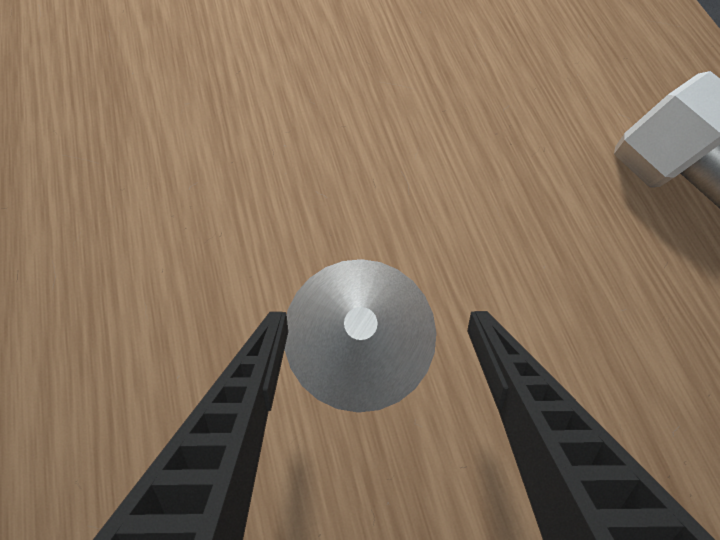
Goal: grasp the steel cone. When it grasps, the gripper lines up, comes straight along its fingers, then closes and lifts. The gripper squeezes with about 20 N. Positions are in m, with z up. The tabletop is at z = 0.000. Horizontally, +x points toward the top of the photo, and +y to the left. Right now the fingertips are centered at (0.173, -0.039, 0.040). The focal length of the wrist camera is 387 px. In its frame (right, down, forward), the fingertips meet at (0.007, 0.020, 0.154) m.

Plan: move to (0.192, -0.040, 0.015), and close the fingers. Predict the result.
It slips out as the fingers close.

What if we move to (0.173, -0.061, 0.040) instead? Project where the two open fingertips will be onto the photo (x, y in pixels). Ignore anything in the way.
(344, 321) and (524, 321)
